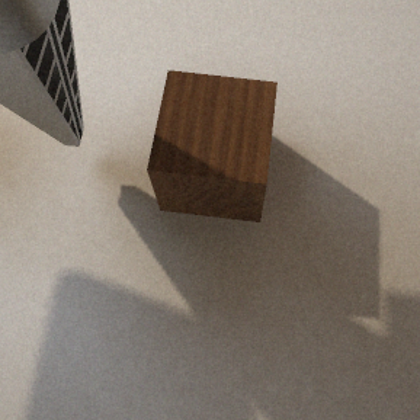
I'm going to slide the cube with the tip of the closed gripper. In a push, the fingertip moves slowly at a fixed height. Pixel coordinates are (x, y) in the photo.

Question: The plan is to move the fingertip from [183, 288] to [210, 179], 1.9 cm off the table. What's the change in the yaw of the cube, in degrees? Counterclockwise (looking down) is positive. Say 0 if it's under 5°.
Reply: 0
